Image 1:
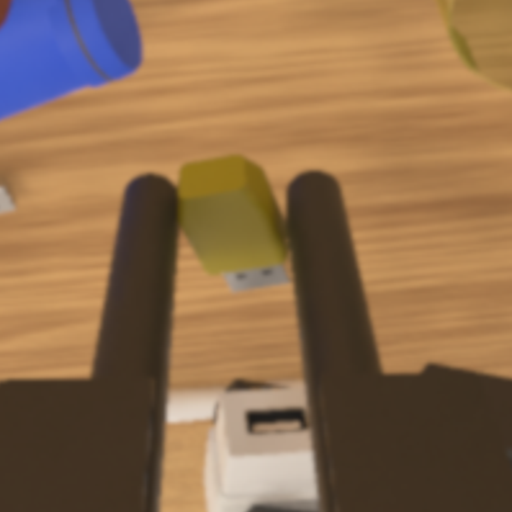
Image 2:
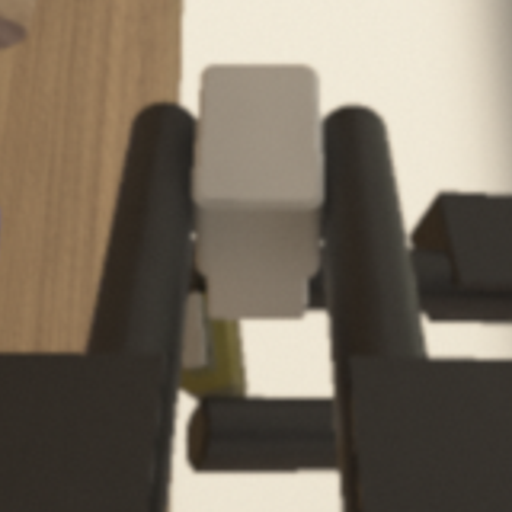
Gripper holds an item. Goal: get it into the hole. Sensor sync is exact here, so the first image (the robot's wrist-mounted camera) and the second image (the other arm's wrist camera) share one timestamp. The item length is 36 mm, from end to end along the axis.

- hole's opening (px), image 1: (276, 420)
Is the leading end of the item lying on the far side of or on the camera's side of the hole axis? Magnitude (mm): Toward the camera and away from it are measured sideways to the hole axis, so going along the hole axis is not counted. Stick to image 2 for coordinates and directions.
far side, 4.7 mm
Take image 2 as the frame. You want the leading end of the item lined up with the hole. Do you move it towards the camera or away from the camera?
towards
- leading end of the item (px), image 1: (260, 277)
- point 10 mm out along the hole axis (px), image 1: (281, 390)
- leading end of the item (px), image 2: (189, 329)
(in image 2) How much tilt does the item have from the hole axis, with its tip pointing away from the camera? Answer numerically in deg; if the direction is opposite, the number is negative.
-20
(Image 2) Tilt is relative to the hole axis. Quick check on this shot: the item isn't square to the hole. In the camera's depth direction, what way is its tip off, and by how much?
Toward the camera, 20°
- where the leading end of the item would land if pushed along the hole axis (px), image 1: (248, 370)
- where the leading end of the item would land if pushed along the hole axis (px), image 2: (184, 230)
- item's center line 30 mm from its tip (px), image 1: (221, 195)
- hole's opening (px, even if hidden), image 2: (257, 254)
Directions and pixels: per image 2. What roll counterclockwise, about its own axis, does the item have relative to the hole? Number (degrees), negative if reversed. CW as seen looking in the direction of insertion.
-7
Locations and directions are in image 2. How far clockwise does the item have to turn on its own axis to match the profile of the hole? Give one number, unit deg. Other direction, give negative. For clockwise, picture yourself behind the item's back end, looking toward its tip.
-7
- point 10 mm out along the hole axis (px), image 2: (257, 289)
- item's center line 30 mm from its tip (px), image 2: (217, 356)
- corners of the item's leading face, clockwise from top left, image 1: (231, 272), (289, 263), (290, 283), (231, 292)
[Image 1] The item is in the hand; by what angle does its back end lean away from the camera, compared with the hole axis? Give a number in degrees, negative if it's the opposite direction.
-14
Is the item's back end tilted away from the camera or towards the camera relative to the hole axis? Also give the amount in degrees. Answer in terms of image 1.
towards, 14 degrees
